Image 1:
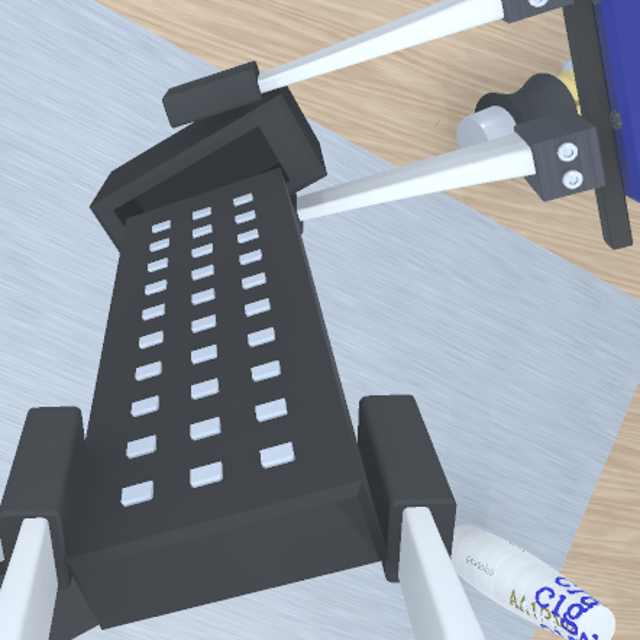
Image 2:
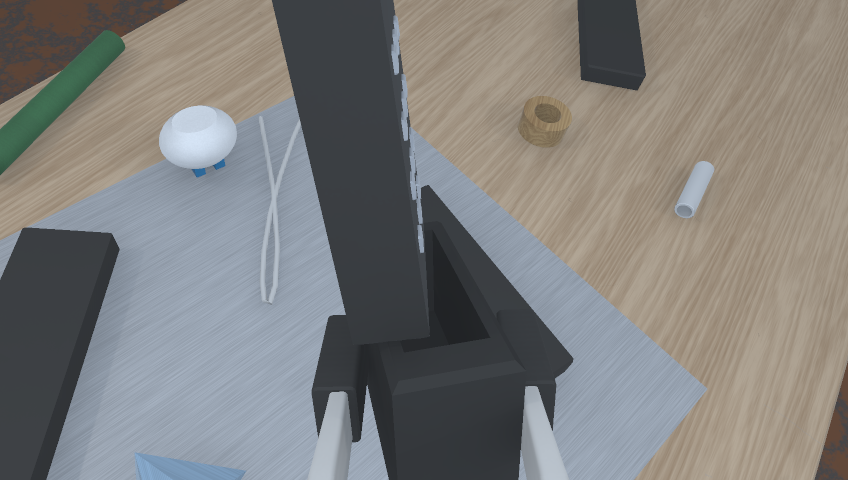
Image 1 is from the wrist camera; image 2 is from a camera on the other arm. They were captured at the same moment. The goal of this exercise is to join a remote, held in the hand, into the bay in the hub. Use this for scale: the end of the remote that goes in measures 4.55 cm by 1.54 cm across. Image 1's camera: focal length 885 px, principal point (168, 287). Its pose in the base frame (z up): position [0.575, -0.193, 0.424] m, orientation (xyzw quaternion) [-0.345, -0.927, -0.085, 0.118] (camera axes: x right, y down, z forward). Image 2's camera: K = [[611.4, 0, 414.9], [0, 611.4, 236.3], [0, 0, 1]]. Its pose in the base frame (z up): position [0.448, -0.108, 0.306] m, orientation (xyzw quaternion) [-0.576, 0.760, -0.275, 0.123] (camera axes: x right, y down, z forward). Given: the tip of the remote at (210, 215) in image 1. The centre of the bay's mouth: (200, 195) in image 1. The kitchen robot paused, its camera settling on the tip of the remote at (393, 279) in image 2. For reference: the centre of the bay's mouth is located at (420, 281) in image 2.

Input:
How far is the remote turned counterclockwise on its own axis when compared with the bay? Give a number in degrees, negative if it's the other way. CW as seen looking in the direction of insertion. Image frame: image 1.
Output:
-12
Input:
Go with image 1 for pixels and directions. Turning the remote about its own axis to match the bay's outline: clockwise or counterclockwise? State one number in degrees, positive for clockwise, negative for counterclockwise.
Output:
-12
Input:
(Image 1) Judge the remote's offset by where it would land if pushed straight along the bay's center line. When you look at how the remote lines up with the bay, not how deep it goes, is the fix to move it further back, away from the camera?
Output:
No
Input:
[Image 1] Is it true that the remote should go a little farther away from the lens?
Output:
No
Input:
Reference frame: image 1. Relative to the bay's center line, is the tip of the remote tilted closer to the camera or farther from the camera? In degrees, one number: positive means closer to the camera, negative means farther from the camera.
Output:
+3
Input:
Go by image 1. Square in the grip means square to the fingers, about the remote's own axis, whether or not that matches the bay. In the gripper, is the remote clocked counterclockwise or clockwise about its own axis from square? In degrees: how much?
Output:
counterclockwise, 17°
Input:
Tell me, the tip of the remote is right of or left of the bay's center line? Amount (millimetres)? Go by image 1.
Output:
right, 4.1 mm
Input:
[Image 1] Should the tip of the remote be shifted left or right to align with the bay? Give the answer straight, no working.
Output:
left
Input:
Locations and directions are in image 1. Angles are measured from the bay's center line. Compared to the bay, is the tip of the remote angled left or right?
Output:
Left.
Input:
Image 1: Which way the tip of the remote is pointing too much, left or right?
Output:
It points too much to the left.
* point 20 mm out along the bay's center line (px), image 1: (195, 217)
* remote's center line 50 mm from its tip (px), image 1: (214, 296)
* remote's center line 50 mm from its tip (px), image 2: (355, 64)
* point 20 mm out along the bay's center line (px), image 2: (417, 204)
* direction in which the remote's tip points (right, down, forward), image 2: [0.12, 0.84, 0.52]
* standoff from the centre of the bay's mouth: 1.7 mm
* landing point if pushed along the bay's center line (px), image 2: (394, 285)
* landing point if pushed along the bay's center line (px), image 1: (211, 214)
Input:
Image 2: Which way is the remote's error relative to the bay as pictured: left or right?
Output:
Left
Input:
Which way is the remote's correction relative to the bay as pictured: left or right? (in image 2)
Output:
Right
